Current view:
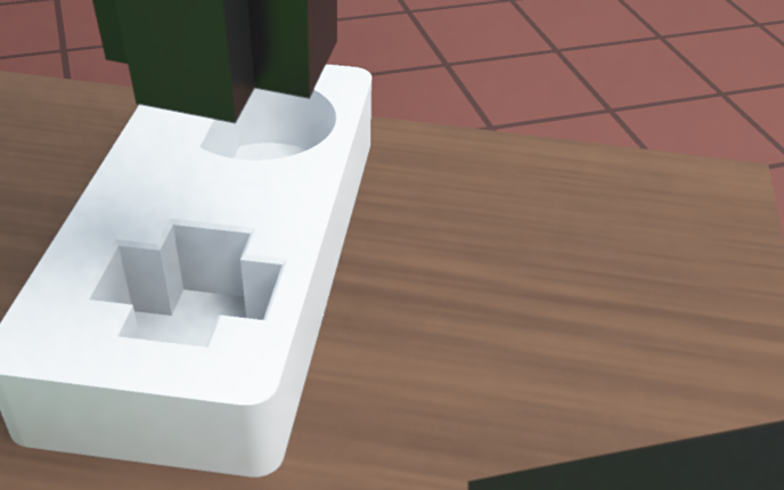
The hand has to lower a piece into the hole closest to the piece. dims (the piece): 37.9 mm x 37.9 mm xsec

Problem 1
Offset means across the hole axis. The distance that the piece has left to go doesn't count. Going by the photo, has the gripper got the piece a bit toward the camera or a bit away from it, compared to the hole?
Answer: A bit toward the camera, 4 mm.
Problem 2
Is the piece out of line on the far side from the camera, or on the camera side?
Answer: On the camera side, 4 mm.
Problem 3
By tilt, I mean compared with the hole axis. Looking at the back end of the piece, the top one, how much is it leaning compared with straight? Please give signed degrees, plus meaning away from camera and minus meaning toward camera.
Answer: -7°
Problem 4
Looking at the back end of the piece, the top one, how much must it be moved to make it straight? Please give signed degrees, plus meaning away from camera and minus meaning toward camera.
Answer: +7°
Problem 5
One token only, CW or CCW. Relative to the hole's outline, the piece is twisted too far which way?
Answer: CW
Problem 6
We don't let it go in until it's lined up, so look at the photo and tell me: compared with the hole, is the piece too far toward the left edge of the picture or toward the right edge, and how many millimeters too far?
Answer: Toward the right edge, 13 mm
